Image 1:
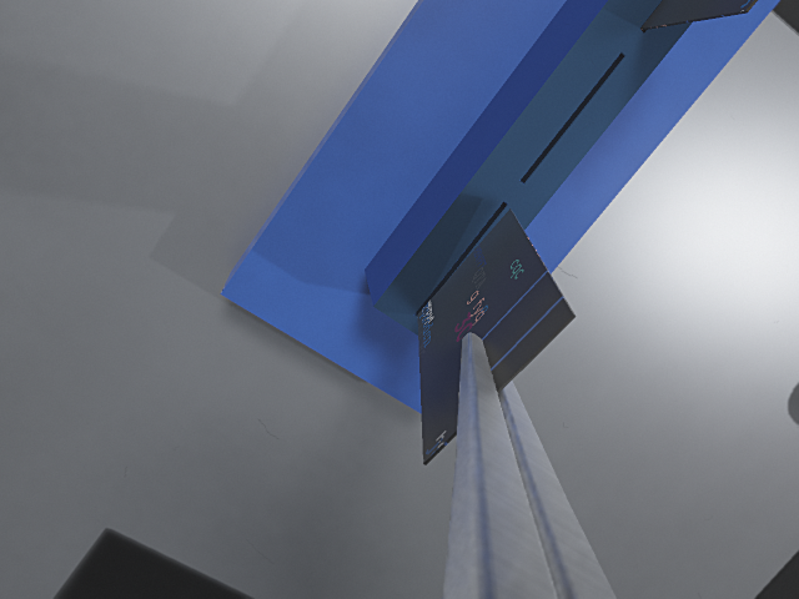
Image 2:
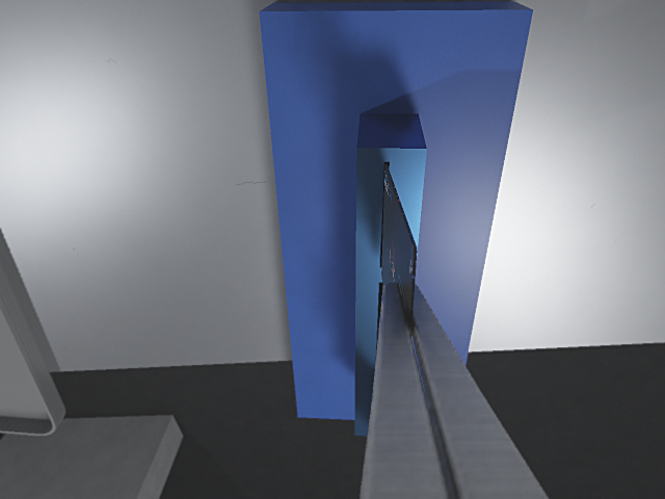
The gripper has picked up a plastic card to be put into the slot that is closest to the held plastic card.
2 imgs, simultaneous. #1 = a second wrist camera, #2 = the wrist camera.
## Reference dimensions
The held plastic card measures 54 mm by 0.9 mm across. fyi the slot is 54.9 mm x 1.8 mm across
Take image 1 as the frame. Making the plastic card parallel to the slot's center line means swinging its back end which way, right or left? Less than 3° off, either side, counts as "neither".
right
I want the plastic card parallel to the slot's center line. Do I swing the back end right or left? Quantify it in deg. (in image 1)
right, 8.1°
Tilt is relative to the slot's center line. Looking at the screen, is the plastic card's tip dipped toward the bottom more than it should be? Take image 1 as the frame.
No
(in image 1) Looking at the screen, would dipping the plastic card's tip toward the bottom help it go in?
Yes
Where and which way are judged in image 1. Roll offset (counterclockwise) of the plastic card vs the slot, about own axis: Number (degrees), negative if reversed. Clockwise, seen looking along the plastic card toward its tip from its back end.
0.0
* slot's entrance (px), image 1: x=460, y=261
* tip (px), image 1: x=462, y=264
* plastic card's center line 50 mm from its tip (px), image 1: x=477, y=325
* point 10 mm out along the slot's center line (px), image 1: x=466, y=269
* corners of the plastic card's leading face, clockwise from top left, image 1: x=507, y=211, x=509, y=212, x=421, y=313, x=419, y=311
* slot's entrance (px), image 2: x=384, y=218
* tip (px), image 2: x=384, y=222
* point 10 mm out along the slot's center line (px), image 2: x=384, y=229
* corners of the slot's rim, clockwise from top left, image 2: x=384, y=163, x=388, y=163, x=383, y=266, x=380, y=266
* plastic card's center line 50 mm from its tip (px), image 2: x=396, y=274
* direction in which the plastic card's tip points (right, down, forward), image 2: [0.00, -0.42, 0.91]
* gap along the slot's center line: 4.0 mm
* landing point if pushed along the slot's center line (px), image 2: x=384, y=218
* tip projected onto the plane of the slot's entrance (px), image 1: x=460, y=261
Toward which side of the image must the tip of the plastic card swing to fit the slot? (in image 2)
Right
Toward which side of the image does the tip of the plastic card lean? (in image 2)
Left
